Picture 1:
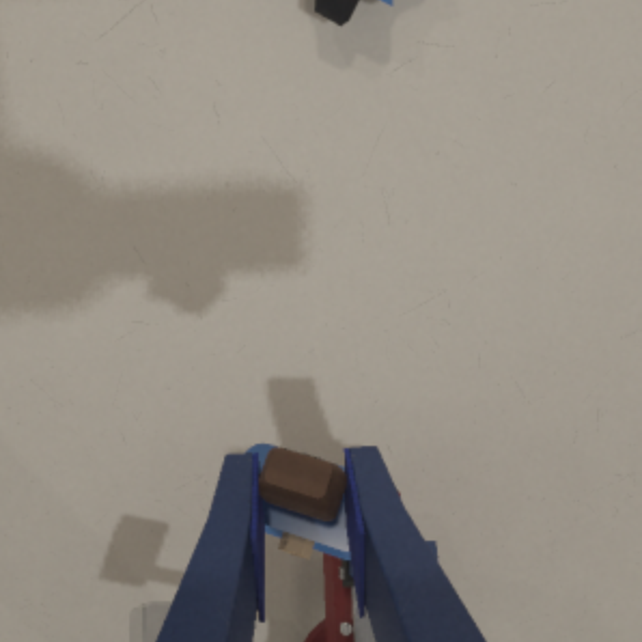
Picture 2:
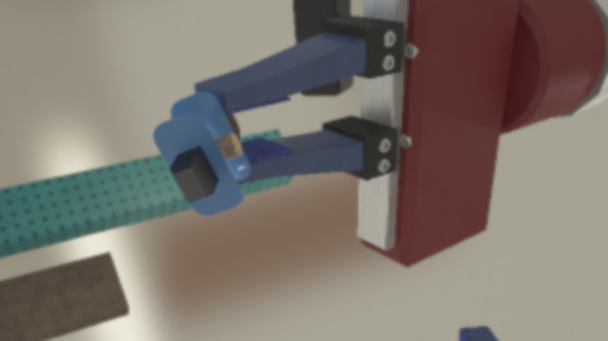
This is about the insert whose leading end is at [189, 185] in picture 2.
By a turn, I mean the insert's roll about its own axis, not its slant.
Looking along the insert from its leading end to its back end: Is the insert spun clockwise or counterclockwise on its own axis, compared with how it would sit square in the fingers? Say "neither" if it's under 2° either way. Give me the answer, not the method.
counterclockwise
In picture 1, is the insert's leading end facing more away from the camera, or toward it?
away
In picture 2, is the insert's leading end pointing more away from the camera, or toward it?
toward
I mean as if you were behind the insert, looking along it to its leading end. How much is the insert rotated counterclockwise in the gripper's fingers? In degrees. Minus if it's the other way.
-21
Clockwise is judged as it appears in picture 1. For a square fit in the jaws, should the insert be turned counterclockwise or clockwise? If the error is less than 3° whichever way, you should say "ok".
counterclockwise
